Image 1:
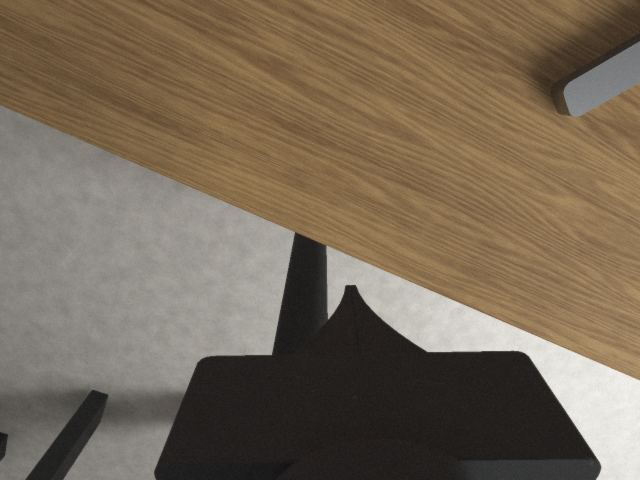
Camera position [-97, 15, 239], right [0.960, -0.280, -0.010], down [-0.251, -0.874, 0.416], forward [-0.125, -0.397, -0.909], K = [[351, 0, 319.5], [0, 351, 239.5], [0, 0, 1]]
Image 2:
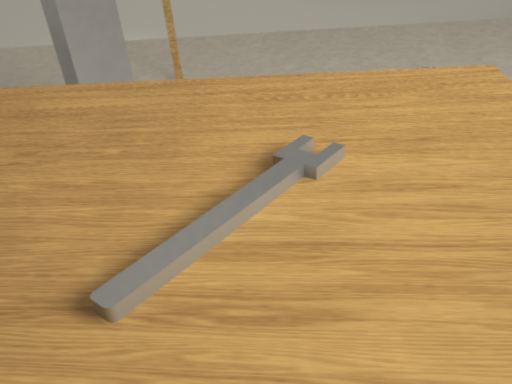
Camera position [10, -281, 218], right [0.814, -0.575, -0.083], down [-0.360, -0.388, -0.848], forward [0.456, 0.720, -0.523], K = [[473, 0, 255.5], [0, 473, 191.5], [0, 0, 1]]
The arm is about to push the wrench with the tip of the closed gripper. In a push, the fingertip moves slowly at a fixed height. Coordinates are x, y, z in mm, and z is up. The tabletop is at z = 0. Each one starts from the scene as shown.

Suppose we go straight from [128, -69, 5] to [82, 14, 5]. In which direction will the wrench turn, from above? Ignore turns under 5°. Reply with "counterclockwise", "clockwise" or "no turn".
clockwise

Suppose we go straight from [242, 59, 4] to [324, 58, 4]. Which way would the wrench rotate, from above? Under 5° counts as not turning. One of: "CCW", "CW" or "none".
none

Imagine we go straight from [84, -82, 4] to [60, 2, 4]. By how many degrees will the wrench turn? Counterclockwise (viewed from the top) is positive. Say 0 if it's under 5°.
-16

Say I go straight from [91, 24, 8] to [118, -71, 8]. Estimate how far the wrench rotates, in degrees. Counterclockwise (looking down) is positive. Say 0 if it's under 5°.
26

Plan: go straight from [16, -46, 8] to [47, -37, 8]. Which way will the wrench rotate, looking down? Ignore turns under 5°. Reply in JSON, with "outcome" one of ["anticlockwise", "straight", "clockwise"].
{"outcome": "straight"}

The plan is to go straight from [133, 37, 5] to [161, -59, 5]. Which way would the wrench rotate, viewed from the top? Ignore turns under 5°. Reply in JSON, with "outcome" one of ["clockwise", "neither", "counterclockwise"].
{"outcome": "counterclockwise"}

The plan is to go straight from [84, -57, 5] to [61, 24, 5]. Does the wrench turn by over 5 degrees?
Yes.
